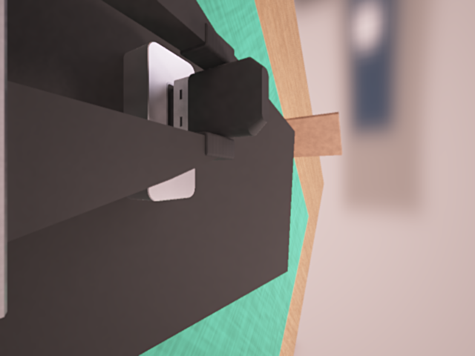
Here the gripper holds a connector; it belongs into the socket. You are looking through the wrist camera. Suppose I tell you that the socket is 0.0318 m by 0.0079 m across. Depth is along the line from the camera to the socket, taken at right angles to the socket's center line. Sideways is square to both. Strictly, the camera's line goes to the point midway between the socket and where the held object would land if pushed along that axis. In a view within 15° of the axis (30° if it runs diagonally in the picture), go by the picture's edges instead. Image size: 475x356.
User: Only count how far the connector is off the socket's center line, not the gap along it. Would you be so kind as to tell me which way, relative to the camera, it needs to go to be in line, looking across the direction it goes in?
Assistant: Toward the camera
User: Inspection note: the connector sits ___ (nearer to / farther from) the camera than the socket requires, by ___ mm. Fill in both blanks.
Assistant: Farther from, 2 mm
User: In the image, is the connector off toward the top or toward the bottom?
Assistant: Top
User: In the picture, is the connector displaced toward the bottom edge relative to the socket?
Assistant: No
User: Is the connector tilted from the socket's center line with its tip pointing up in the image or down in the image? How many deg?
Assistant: 0°
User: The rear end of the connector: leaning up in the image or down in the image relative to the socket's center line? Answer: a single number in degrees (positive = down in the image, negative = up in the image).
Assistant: 0
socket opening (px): [173, 115]
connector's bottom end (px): [178, 111]
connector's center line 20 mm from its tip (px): [208, 105]
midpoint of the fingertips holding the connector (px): [221, 106]
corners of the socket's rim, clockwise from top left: [167, 83], [178, 88], [178, 146], [167, 144]
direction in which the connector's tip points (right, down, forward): [-0.87, 0.00, 0.50]
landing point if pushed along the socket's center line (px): [175, 112]
